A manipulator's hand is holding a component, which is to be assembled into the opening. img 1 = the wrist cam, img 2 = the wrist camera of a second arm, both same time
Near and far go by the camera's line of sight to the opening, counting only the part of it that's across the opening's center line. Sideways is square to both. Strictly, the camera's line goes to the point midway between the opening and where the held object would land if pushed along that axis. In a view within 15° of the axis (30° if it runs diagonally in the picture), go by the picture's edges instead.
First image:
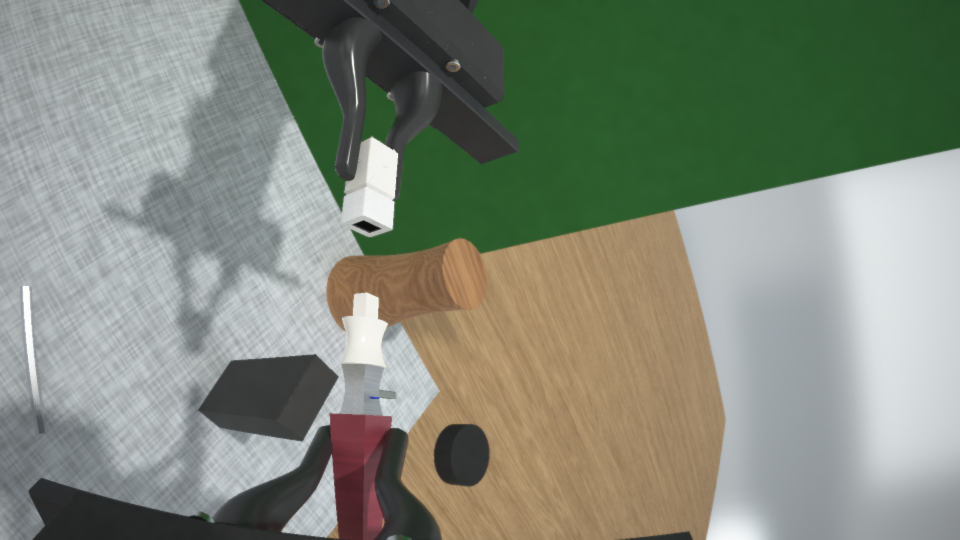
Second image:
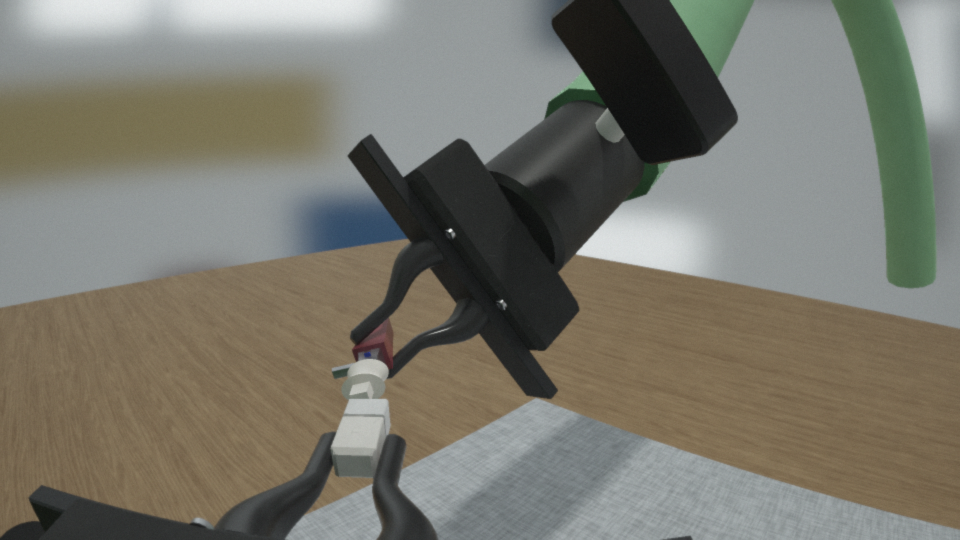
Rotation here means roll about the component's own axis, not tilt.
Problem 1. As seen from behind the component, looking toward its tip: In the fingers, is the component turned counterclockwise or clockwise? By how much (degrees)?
21.0° counterclockwise

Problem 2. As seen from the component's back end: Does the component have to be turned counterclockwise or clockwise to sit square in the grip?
clockwise
